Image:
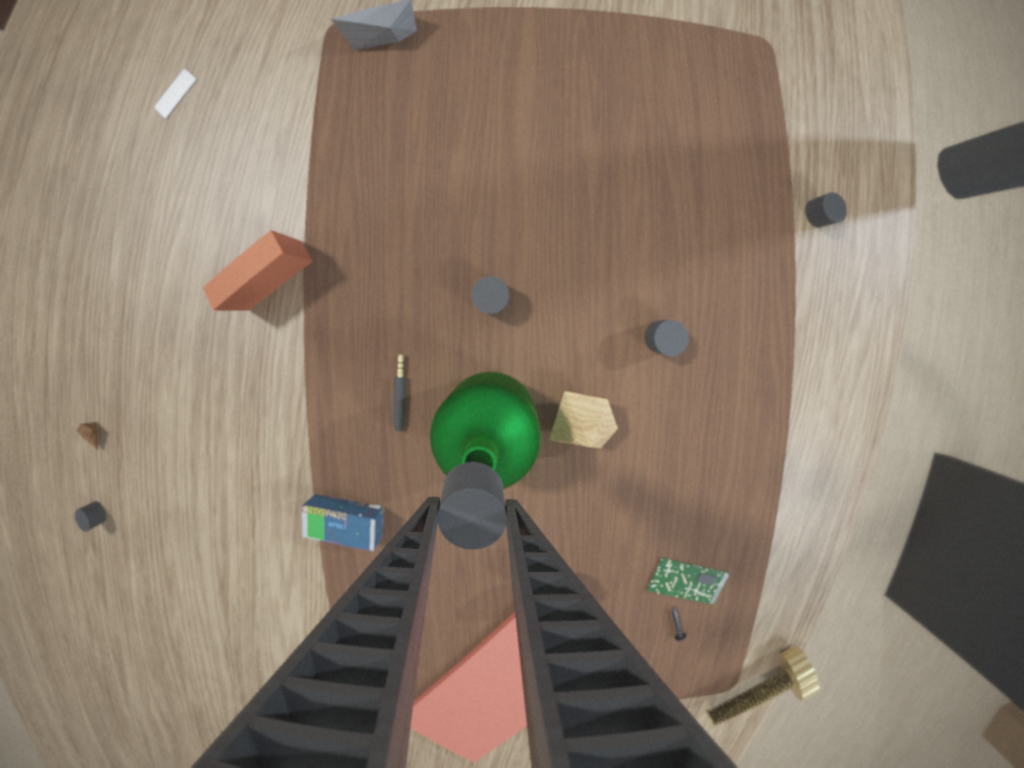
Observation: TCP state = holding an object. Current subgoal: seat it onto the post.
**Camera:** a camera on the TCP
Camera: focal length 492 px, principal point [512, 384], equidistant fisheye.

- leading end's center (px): [472, 490]
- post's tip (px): [478, 463]
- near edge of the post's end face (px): [482, 447]
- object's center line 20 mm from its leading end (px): [472, 514]
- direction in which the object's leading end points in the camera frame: [-0.06, -0.18, 0.98]
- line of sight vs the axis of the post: 17.0 degrees
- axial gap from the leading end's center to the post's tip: 35 mm
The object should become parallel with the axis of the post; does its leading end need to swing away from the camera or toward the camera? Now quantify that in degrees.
away, 2.4 degrees
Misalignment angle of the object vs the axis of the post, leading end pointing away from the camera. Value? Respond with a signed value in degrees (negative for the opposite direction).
-2.4
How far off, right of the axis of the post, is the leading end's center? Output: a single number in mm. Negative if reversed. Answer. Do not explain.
0
